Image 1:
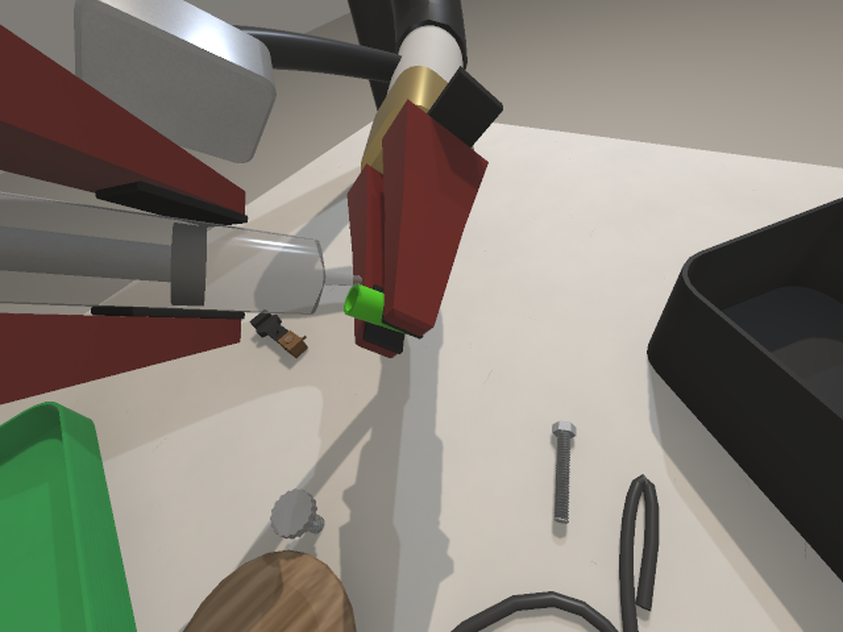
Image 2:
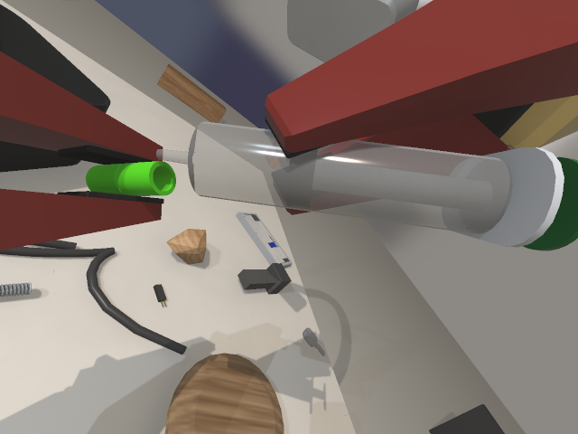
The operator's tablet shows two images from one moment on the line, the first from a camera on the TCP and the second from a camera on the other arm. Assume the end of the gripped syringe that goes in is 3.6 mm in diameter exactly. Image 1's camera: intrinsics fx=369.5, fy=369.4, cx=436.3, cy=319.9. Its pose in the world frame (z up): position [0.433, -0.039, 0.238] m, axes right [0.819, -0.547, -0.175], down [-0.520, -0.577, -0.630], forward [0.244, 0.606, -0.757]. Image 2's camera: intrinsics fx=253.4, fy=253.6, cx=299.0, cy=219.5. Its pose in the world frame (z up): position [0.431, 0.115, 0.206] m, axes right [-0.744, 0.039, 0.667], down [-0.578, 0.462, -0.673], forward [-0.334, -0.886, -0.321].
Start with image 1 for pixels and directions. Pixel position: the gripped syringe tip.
[360, 281]
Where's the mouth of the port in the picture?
[351, 299]
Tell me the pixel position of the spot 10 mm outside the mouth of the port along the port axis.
[318, 287]
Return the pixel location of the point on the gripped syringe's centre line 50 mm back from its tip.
[132, 260]
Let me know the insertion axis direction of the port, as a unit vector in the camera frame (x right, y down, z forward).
[0.80, 0.29, 0.53]
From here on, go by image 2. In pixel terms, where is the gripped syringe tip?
[159, 154]
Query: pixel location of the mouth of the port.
[163, 178]
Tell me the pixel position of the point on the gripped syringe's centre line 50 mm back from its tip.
[339, 177]
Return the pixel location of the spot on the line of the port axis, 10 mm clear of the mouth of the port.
[193, 177]
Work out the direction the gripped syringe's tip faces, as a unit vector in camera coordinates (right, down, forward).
[-0.99, -0.14, 0.04]
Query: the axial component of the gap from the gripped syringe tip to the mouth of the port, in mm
0.5 mm
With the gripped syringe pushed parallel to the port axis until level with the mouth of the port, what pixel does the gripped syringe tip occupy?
[157, 154]
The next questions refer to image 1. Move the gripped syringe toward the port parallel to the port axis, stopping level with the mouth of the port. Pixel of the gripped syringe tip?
[361, 282]
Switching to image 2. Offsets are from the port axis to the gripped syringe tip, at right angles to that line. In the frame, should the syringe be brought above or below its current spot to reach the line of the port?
Below
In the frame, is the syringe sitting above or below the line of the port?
Above
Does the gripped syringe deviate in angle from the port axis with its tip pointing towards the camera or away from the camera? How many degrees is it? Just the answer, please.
Towards, 11 deg
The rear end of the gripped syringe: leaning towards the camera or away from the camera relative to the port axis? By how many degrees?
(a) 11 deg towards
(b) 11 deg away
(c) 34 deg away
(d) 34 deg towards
b
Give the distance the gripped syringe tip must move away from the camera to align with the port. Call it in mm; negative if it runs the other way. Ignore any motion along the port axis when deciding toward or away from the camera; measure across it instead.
0.5
